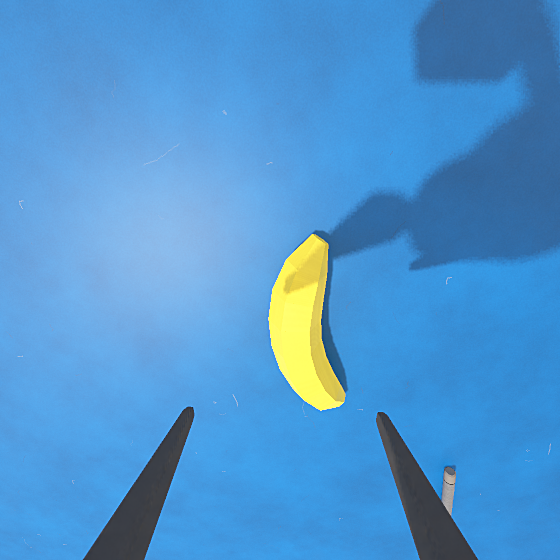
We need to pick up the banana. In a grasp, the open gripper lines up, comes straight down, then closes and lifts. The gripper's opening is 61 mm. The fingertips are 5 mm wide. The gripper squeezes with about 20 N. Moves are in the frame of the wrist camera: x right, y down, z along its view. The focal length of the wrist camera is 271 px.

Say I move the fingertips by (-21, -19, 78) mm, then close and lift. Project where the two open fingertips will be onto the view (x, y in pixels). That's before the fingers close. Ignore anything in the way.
(200, 321) and (297, 322)

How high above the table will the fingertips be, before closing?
11 mm

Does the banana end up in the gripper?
No

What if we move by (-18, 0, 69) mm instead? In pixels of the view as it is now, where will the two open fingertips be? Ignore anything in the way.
(199, 355) and (303, 357)

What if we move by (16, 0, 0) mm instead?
(240, 411) and (423, 416)

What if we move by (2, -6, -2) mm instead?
(198, 397) and (386, 402)

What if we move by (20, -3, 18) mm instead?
(257, 382) and (411, 385)
